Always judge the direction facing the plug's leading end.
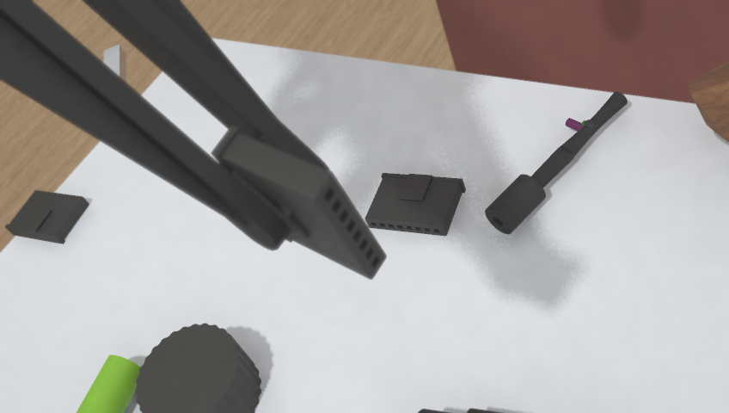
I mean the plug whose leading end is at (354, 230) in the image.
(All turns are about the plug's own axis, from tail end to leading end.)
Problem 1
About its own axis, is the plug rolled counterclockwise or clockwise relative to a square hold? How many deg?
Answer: Counterclockwise, 6 degrees
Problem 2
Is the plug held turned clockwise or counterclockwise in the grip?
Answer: Counterclockwise
